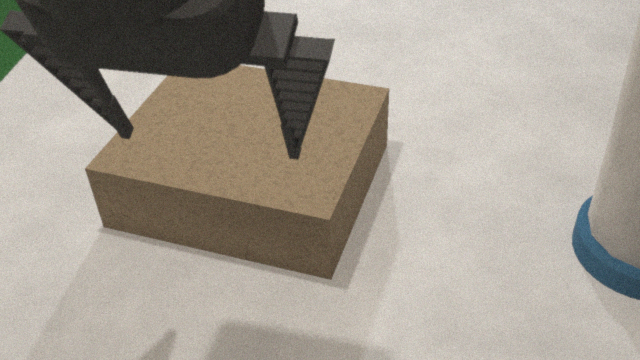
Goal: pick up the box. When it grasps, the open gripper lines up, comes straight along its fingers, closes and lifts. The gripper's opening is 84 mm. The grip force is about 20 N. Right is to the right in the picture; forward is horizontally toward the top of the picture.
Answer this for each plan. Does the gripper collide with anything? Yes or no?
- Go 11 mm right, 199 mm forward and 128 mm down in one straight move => Yes
